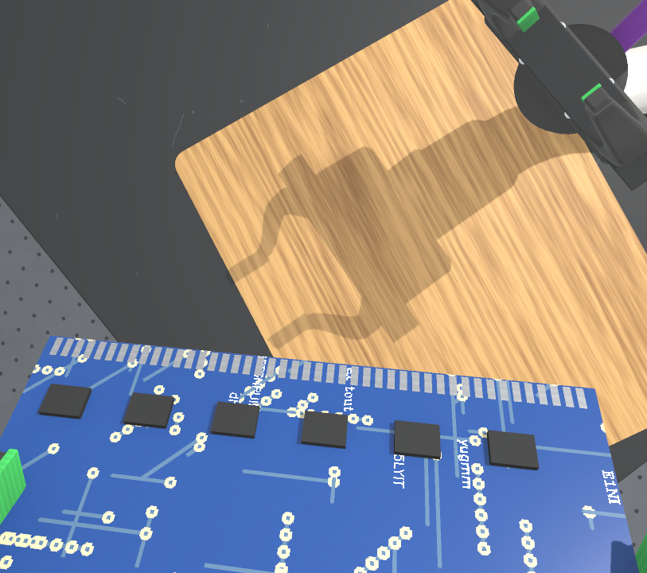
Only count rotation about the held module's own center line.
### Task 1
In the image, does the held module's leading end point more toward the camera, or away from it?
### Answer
Away
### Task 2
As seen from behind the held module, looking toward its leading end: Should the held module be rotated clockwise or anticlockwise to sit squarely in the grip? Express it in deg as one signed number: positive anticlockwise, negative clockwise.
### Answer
-1
